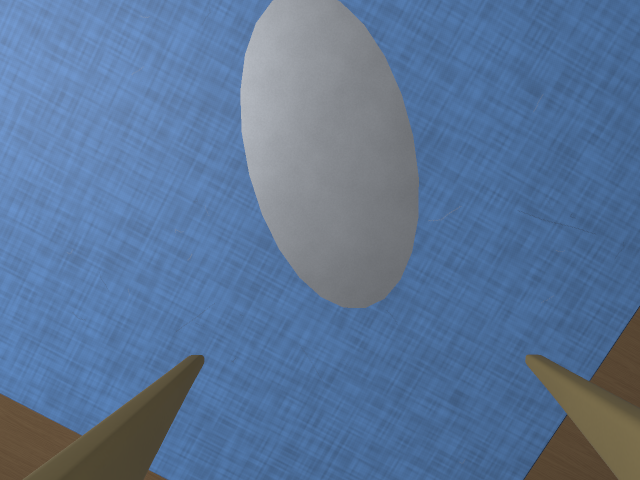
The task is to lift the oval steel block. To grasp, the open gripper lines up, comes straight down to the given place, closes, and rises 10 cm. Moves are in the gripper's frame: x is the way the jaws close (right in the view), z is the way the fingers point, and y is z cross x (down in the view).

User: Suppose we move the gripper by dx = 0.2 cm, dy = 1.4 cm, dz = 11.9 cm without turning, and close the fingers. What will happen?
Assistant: It slips out as the fingers close.

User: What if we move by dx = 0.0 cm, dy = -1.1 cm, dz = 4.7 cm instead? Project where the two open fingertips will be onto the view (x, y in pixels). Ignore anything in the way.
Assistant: (232, 290) and (481, 289)

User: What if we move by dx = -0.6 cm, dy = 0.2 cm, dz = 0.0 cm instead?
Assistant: (184, 365) and (504, 365)

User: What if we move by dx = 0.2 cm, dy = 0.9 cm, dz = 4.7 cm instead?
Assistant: (238, 338) and (485, 337)

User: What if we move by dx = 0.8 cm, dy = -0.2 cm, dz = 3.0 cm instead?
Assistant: (245, 325) and (516, 325)

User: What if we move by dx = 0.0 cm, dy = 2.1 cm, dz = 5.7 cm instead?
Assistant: (238, 356) and (472, 355)

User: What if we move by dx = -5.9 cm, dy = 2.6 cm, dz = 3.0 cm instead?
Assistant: (74, 394) and (336, 394)

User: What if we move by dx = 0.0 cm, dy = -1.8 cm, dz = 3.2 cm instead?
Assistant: (223, 280) and (494, 279)
